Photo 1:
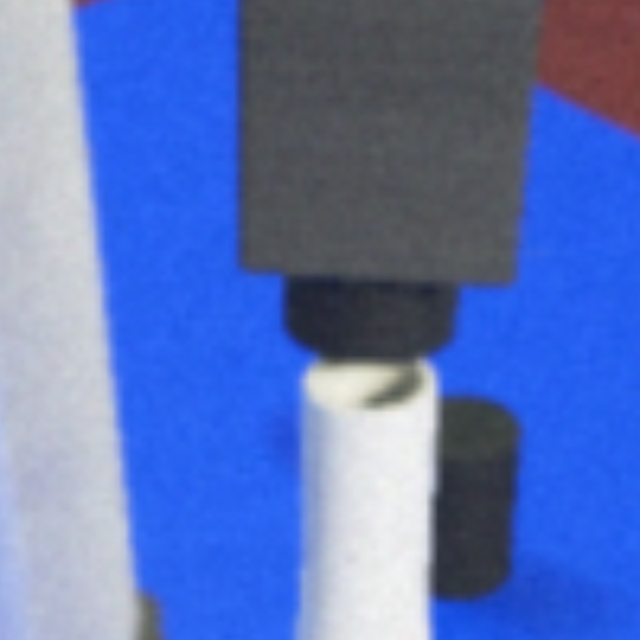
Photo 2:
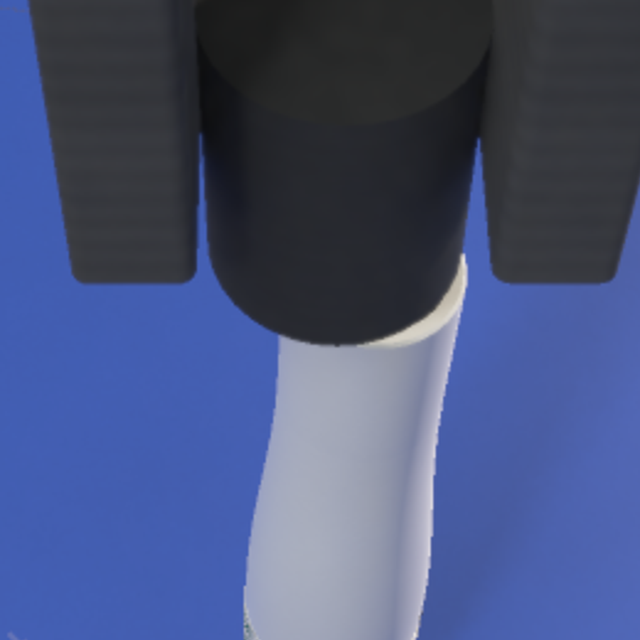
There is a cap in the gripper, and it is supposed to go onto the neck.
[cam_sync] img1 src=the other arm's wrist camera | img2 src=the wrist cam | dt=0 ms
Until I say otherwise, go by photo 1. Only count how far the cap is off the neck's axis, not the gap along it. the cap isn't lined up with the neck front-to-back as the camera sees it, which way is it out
back, away from the camera
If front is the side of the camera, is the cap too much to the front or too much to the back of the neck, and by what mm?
Too much to the back, 3.2 mm.
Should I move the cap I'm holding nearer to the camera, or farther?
I should move it nearer.
